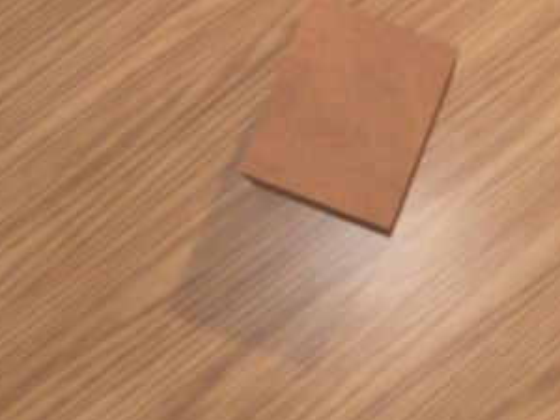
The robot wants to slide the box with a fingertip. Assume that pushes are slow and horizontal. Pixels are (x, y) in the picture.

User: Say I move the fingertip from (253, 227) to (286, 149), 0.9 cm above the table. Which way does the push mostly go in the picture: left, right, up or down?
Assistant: up

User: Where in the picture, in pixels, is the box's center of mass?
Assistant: (352, 120)

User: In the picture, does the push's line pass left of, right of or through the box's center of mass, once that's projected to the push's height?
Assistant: Left of it

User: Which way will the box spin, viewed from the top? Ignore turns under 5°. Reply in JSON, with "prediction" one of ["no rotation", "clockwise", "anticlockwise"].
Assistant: {"prediction": "clockwise"}
